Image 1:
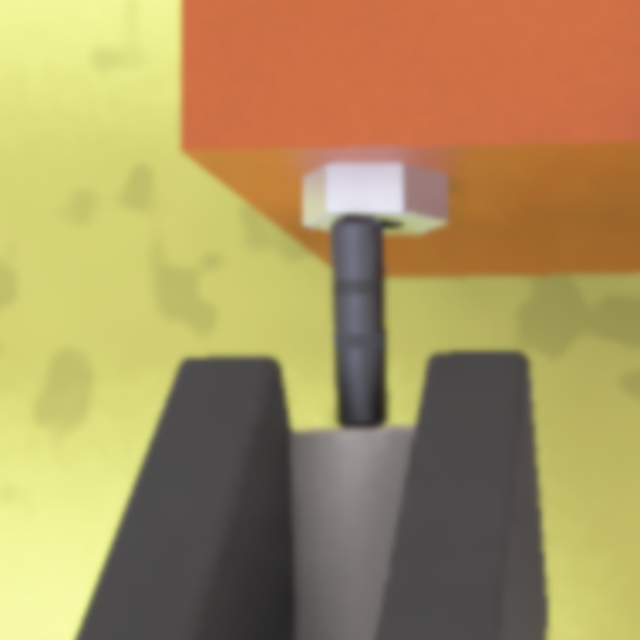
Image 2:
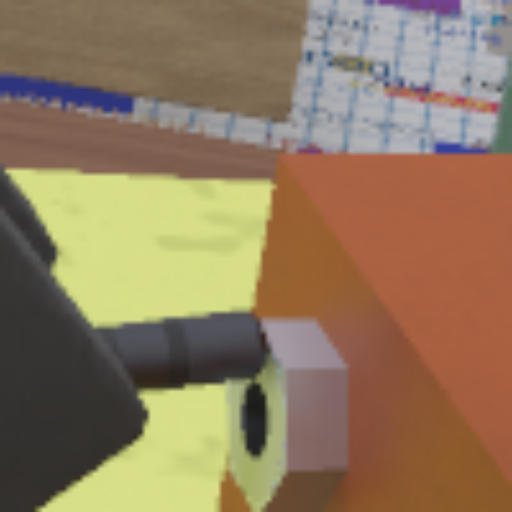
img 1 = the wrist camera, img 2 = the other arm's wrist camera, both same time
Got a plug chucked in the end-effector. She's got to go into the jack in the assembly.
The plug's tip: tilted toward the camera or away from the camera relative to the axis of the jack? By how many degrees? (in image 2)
2.8° toward
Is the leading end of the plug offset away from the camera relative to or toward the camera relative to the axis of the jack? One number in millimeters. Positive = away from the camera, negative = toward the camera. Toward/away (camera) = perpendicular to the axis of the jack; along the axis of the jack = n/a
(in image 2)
-1.6
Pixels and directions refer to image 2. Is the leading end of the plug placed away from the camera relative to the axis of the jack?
No
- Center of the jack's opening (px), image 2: [255, 419]
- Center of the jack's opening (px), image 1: [375, 223]
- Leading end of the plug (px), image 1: [356, 217]
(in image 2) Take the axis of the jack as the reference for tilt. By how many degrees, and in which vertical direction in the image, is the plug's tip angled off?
5.5° up
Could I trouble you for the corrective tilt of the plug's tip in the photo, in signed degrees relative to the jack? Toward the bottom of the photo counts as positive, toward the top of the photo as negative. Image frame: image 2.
+5.5°
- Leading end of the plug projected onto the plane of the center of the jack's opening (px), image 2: [264, 342]
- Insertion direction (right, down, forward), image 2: [0.95, -0.04, 0.30]
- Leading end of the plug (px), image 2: [259, 343]
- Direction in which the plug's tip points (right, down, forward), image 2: [0.96, -0.13, 0.25]
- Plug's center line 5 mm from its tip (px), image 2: [163, 354]
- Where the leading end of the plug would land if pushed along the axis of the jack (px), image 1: [356, 213]
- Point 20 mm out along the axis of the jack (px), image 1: [376, 517]
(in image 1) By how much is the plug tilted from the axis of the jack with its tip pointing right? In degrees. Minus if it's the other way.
-1.4
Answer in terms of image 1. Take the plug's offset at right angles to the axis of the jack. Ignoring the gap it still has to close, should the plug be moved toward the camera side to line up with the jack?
No
